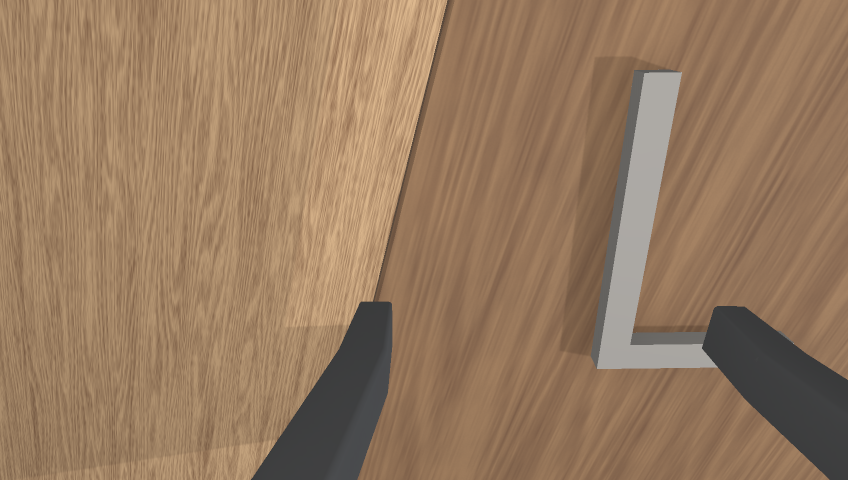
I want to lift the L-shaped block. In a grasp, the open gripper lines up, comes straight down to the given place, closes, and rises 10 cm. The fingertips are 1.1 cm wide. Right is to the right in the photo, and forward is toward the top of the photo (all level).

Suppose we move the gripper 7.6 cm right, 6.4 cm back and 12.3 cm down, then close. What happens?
The fingers miss it, and close on air.

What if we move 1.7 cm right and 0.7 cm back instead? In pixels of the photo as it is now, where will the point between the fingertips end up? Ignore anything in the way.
(623, 353)

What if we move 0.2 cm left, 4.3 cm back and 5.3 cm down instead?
(495, 343)

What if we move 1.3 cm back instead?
(544, 373)

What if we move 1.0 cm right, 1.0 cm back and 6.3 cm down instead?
(532, 244)

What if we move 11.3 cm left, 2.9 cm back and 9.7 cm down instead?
(218, 251)

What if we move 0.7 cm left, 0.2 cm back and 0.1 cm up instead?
(517, 337)

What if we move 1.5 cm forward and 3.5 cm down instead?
(525, 204)

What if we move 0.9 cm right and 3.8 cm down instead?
(550, 250)
